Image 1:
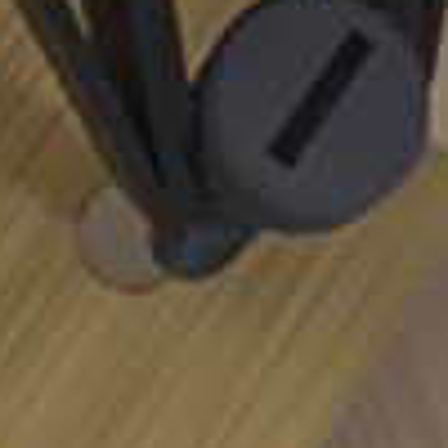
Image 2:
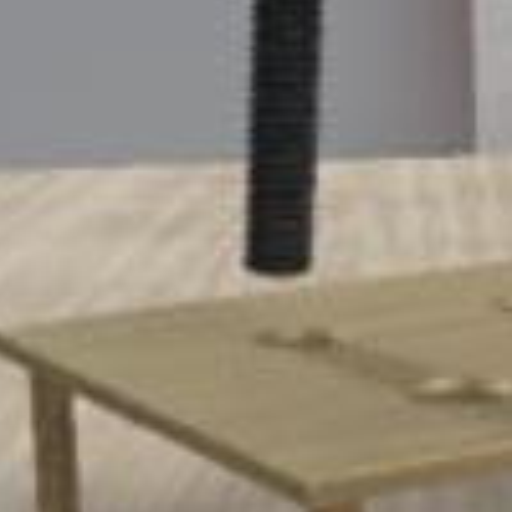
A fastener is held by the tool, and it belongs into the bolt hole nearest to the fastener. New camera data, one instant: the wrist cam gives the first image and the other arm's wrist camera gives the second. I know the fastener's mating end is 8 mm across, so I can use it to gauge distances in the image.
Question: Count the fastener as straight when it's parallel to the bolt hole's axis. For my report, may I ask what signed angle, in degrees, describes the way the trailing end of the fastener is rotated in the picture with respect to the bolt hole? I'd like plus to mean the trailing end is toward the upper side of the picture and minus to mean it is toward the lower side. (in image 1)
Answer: +8°

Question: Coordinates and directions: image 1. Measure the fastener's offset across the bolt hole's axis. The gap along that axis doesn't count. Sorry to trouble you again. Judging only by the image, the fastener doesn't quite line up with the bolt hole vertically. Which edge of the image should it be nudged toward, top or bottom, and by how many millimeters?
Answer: Top, 2 mm

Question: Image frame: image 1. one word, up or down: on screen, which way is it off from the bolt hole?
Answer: down

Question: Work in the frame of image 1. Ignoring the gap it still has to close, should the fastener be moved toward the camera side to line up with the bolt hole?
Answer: Yes

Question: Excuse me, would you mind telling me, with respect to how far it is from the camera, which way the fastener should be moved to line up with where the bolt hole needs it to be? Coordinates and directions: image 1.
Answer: Nearer the camera

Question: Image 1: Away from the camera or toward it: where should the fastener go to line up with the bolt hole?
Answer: Toward it

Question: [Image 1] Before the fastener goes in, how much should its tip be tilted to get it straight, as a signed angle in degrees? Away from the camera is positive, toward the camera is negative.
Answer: -7°
